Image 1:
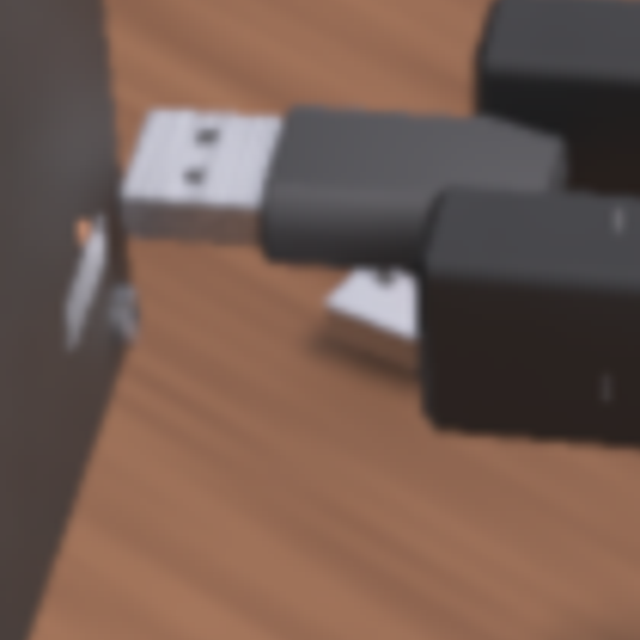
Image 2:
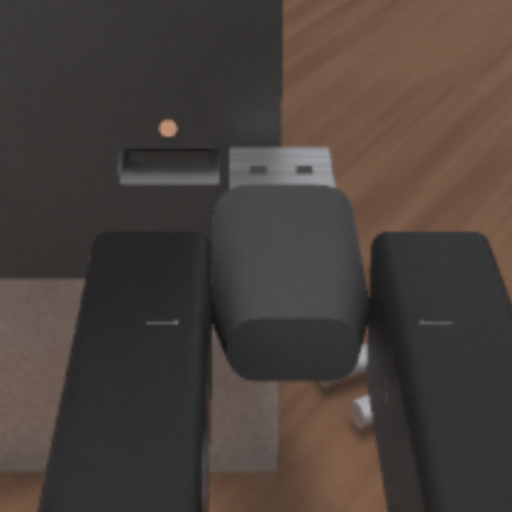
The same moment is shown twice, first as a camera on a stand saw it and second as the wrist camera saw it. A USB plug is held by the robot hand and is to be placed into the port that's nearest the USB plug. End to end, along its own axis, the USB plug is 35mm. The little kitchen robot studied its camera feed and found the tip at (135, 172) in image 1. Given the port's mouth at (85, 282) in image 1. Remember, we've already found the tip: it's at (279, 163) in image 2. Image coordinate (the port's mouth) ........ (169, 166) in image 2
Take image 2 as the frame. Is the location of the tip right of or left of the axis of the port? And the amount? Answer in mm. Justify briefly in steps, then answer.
Tip at (279, 163), port at (169, 166)
Gap along the axis ≈ 1.3 mm
Pushed straight in, it lands at (278, 158)
Its miss has a component of 109.7 px right
Scale that way ≈ 8.25 px/mm
Offset = 109.7 / 8.25 = 13.3 mm
Final answer: 13.3 mm right
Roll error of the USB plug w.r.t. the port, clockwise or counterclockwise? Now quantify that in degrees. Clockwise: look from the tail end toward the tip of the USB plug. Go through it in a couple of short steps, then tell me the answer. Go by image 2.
Across its tip, its midline runs from (229, 163) to (329, 163)
Matched to the port, that would run from (229, 163) to (329, 163)
So it's rolled about 0°
Final answer: 0°
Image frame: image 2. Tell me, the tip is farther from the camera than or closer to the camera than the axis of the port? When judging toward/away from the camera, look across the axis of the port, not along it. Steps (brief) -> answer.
Image 2: tip at (279, 163), port at (169, 166)
Image 1: tip at (135, 172), port at (85, 282)
Let g be the gap along the axis, d the offset away from image 2's camera, and s the offset to the right in image 2
s ≈ 13.3 mm
In image 2 it looks -1.6 mm out along the axis: 0.48 g + 0.87 d - 0.08 s = -1.6
In image 1 it looks 3.4 mm out along the axis: 0.98 g + 0.14 d + 0.17 s = 3.4
Solving: g = 1.4 mm, d = -1.4 mm
Final answer: closer
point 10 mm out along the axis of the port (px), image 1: (205, 292)
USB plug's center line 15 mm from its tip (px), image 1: (312, 186)
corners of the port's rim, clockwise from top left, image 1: (100, 212), (104, 258), (71, 352), (66, 306)
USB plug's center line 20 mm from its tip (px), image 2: (286, 257)
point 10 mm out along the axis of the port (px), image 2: (164, 209)
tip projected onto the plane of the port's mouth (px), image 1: (120, 171)
